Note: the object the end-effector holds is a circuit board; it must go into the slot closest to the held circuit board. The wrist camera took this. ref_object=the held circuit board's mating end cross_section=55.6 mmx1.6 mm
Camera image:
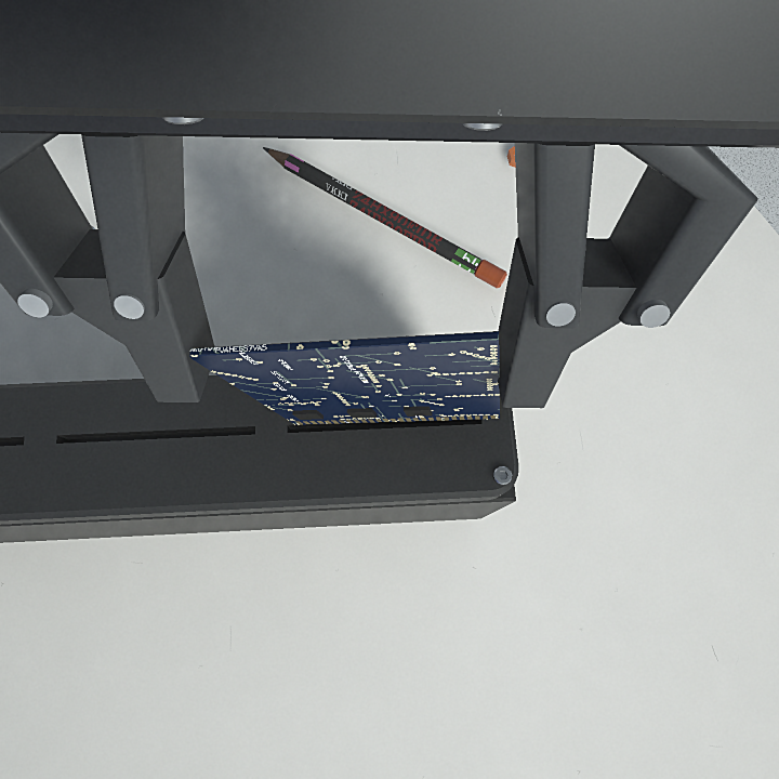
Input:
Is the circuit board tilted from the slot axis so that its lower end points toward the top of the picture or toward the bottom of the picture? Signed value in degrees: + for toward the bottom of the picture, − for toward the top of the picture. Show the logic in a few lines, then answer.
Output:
Lower end at (394, 419)
50 mm back along its center line: (347, 359)
If it were straight, that would be at (399, 353)
The difference has a component of 4.7 px toward the bottom of the picture
At about 5.03 px/mm, that's 4.7 / 5.03 = 0.9 mm
Its back end leans asin(0.9 / 50) = 1° that way, so its lower end points toward the top of the picture
Final answer: -1

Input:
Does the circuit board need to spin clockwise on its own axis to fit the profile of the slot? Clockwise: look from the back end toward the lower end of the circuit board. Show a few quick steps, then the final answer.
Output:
Across its lower end, its midline runs from (298, 421) to (496, 415)
Matched to the slot, that would run from (298, 427) to (496, 409)
So it's rolled about 4° clockwise
Final answer: no

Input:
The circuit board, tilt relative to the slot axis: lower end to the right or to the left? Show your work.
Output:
Lower end at (394, 419)
50 mm back along its center line: (347, 359)
If it were straight, that would be at (399, 353)
The difference has a component of 51.7 px to the left
At about 5.35 px/mm, that's 51.7 / 5.35 = 9.7 mm
Its back end leans asin(9.7 / 50) = 11° that way, so its lower end points to the right
Final answer: right

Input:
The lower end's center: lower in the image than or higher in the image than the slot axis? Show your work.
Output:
Lower end at (394, 419), slot at (384, 424)
Gap along the axis ≈ 12.5 mm
Pushed straight in, it lands at (393, 429)
Its miss has a component of 5.1 px toward the bottom of the picture
Scale that way ≈ 3.37 px/mm
Offset = 5.1 / 3.37 = 1.5 mm
Final answer: lower

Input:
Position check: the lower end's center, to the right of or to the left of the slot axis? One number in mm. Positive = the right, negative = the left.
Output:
2.5

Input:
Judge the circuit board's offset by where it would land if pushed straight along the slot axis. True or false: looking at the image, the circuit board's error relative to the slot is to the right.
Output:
True

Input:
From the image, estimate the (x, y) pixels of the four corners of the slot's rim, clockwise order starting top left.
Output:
(287, 424), (481, 415), (482, 424), (287, 433)

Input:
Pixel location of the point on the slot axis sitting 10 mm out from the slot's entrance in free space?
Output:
(384, 415)

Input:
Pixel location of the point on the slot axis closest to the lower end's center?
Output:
(385, 413)
